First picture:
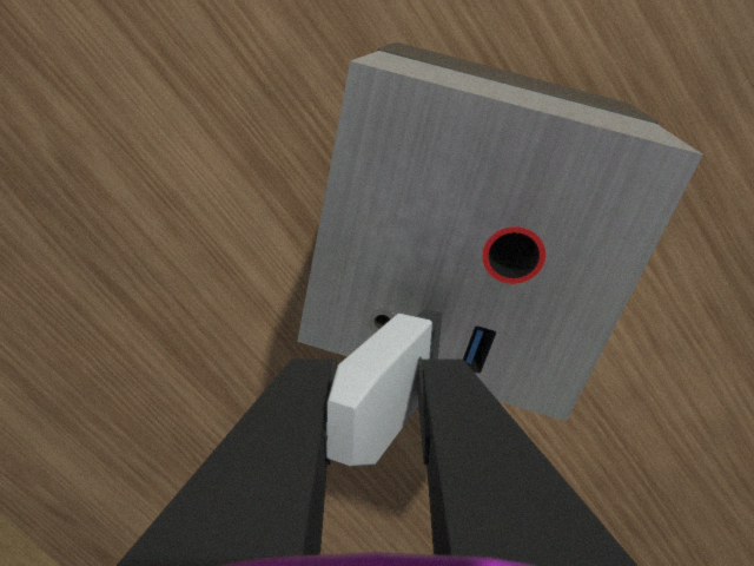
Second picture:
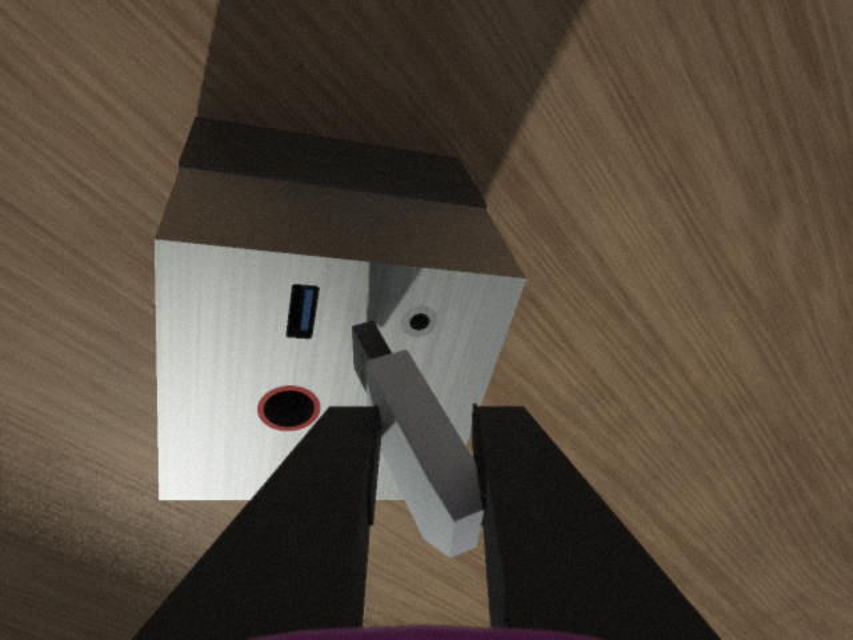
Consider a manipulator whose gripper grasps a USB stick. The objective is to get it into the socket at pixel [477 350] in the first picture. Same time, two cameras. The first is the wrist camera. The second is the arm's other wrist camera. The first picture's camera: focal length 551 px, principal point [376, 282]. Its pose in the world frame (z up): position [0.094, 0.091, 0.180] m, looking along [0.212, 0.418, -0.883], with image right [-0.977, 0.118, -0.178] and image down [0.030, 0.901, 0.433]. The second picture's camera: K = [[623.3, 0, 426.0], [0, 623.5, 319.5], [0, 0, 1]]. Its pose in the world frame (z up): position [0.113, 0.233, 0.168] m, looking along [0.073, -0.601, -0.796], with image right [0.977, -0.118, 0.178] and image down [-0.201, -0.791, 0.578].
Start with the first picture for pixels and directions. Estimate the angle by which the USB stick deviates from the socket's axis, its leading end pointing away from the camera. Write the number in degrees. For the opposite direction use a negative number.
7
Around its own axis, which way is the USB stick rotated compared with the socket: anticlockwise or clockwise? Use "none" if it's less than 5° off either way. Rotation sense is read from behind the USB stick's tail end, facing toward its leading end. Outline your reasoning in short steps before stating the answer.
Across its leading end, its midline runs from [422, 332] to [440, 336]
Matched to the socket, that would run from [422, 330] to [440, 338]
So it's rolled about 12° anticlockwise
So: anticlockwise
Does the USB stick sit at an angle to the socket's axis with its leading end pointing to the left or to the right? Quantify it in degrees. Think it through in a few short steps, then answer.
Leading end at [431, 334]
30 mm back along its center line: [376, 394]
If it were straight, that would be at [416, 419]
The difference has a component of 41.8 px to the left
At about 5.44 px/mm, that's 41.8 / 5.44 = 7.7 mm
Its tail end leans asin(7.7 / 30) = 15° that way, so its leading end points to the right
So: right, 15°
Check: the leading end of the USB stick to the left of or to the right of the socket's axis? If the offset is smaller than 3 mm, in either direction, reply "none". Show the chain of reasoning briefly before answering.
Leading end at [431, 334], socket at [477, 350]
Gap along the axis ≈ 4.6 mm
Pushed straight in, it lands at [432, 324]
Its miss has a component of 47.3 px to the left
Scale that way ≈ 4.23 px/mm
Offset = 47.3 / 4.23 = 11.2 mm
So: left
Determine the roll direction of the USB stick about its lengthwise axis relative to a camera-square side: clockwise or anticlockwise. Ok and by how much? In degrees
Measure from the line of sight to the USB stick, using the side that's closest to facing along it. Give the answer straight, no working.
anticlockwise, 34°
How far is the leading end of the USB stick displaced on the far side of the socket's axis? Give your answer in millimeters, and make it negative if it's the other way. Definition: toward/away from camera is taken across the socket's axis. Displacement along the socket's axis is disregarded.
-5.7
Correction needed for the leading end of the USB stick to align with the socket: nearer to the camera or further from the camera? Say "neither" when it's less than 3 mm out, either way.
further
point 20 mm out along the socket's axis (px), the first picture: [476, 402]
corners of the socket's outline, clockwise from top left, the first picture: [475, 325], [497, 331], [480, 374], [459, 367]
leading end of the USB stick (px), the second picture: [363, 344]
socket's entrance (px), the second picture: [302, 312]
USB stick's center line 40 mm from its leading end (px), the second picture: [454, 512]
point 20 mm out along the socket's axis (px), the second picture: [304, 379]
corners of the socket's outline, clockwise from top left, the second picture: [291, 283], [320, 286], [312, 339], [285, 337]
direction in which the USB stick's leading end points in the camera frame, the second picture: [-0.42, -0.63, 0.66]
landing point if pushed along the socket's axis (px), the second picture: [360, 330]
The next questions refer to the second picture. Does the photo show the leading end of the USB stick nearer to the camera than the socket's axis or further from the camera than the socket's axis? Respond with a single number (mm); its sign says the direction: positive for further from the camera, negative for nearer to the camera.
5.9
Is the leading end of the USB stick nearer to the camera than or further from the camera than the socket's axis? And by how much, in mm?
further, 5.9 mm
